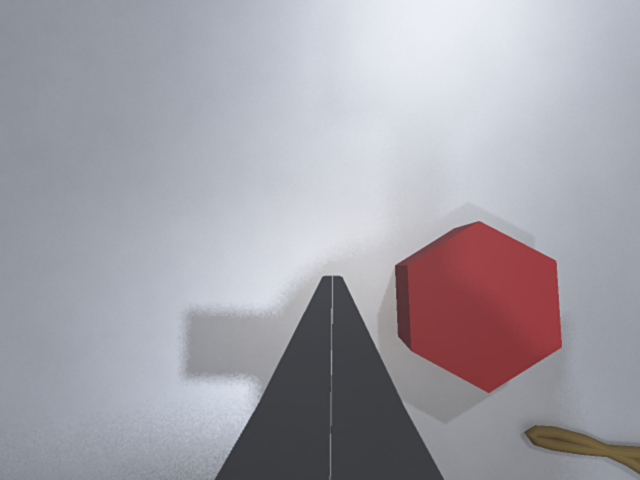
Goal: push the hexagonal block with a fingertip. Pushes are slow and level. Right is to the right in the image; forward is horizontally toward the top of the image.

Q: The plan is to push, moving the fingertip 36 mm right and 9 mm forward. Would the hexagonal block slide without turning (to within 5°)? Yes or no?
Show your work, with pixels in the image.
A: The push goes from [332, 282] to [444, 252].
In the image, it goes mostly right.
The center of mass is at [469, 302].
The push's line passes above the center of mass.
Pushing right, above the center of mass, turns it clockwise.
Answer: No

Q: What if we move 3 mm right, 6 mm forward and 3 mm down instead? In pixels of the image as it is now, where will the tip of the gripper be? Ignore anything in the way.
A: [341, 263]
